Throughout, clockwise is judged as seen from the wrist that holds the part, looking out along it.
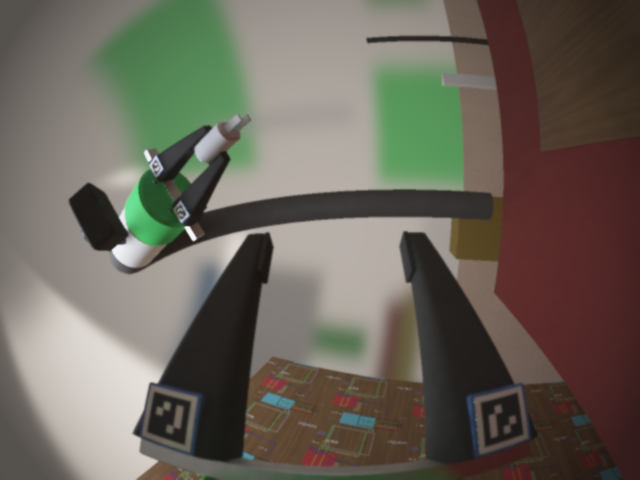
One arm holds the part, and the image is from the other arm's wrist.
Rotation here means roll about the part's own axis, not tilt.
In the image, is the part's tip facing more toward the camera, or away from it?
Toward
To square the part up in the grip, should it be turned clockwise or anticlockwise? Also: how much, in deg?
0°
